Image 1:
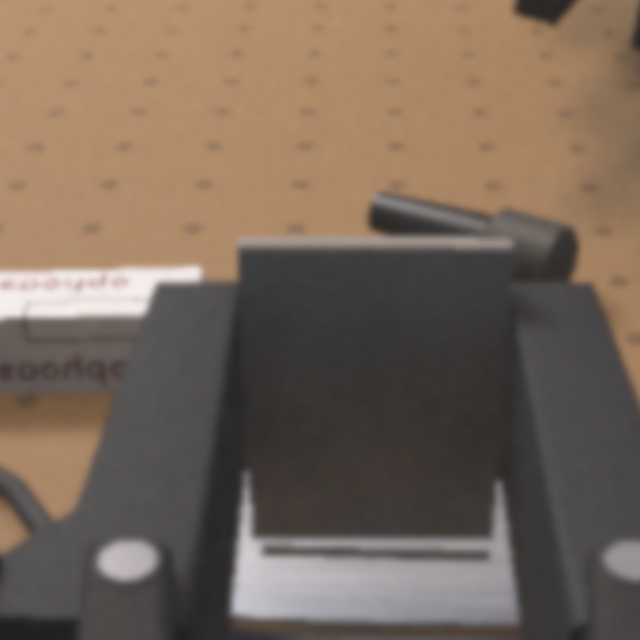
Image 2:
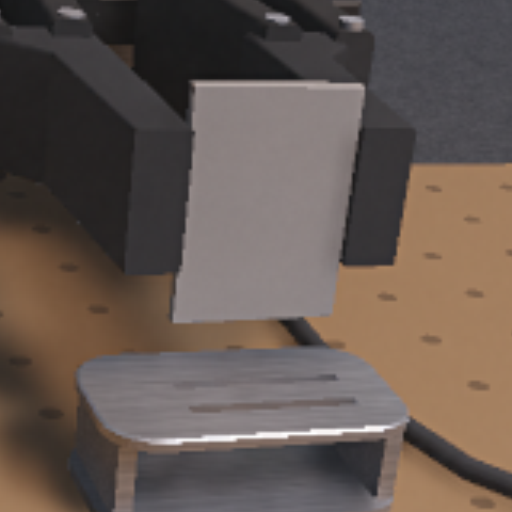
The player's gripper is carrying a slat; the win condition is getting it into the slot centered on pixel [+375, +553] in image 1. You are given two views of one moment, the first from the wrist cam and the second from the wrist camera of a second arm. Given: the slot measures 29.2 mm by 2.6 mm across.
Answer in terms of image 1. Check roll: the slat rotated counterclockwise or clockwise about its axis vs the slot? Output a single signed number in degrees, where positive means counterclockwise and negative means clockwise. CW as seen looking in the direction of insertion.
2
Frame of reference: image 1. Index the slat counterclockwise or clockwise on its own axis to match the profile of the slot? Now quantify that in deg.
2 degrees clockwise
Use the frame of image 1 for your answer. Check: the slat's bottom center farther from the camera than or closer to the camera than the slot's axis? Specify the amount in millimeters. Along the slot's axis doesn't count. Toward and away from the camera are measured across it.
6.7 mm closer
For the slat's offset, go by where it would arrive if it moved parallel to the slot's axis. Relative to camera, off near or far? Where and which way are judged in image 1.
Near
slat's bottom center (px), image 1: (372, 535)
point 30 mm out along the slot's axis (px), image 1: (378, 354)
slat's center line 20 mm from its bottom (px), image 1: (373, 397)
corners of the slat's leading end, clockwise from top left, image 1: (252, 529), (491, 529), (493, 541), (251, 540)
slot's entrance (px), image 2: (257, 381)
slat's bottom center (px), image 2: (251, 317)
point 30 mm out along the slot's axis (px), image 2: (278, 210)
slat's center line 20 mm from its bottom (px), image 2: (265, 203)
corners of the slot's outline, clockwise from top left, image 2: (171, 382), (334, 374), (340, 381), (175, 388)
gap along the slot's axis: 8.5 mm
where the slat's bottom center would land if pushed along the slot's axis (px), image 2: (245, 364)
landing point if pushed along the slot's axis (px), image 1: (371, 588)
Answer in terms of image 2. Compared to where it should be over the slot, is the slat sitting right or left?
left
